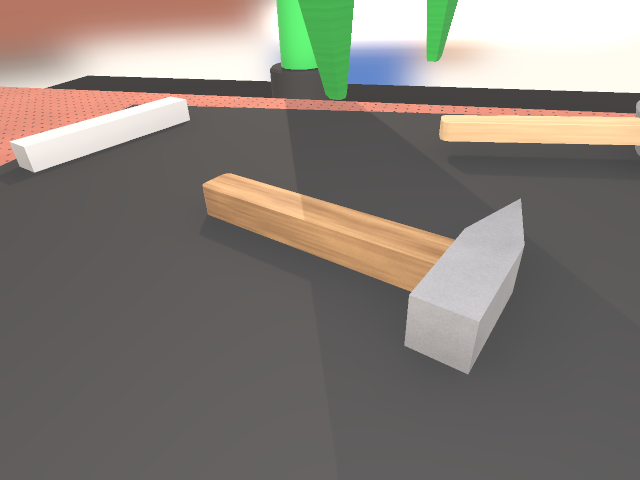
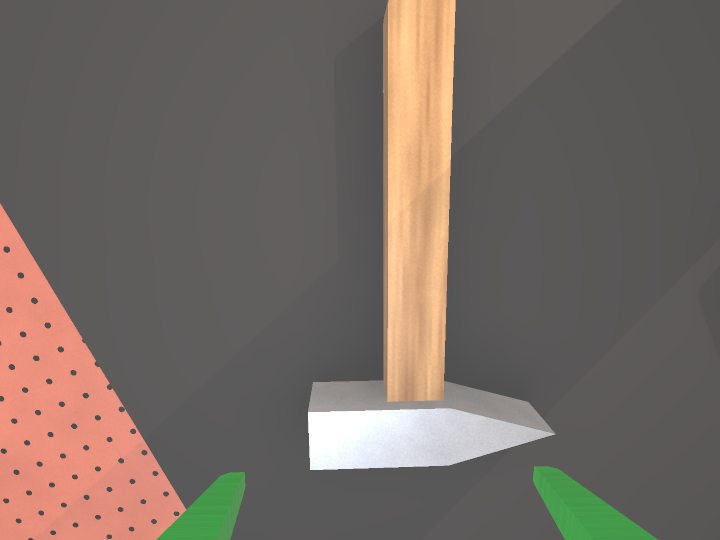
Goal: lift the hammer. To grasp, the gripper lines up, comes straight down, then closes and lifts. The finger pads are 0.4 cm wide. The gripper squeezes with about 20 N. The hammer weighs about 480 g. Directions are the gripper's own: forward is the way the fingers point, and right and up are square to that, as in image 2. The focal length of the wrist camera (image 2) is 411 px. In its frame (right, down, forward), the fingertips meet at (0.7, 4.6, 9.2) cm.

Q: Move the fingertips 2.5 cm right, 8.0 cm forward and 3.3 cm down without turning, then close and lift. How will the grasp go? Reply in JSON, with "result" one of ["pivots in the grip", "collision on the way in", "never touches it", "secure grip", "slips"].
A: {"result": "collision on the way in"}
